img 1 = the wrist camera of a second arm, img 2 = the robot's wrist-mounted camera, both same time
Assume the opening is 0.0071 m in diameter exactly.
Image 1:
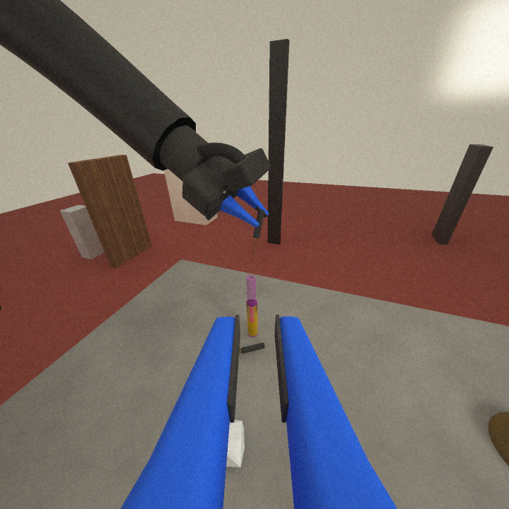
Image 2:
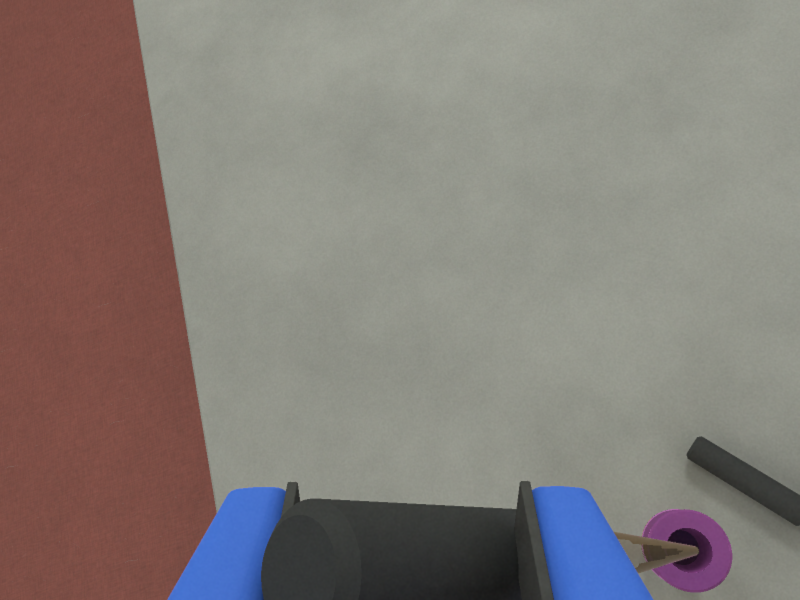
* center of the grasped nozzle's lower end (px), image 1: (250, 264)
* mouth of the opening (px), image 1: (251, 277)
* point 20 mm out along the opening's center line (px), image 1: (250, 265)
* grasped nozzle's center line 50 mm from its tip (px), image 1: (258, 227)
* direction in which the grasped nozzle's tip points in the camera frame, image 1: [-0.19, 0.95, 0.24]
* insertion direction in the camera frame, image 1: [0.02, 0.86, 0.51]
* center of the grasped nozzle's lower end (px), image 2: (694, 550)
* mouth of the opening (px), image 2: (689, 550)
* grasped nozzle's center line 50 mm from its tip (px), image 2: (504, 561)
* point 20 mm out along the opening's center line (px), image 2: (695, 552)
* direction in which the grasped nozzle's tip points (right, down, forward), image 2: [0.64, 0.25, 0.73]
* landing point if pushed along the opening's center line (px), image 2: (686, 548)
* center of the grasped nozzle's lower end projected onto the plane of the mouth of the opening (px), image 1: (251, 277)

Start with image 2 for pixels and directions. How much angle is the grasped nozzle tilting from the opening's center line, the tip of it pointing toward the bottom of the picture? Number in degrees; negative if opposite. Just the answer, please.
-0.2

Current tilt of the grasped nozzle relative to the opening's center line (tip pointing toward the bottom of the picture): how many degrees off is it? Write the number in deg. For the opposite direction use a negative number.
-0.2

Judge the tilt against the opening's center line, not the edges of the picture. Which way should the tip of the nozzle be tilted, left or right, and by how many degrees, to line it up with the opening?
Left, 20.2 degrees

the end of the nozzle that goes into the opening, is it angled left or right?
right

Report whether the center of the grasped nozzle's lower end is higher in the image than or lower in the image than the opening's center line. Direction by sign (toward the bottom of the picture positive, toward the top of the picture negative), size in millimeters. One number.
0

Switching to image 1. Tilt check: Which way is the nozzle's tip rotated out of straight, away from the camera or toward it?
The tip is rotated 16.0° toward the camera.

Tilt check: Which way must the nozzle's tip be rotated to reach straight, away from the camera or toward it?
The tip must be rotated 16.0° away from the camera.
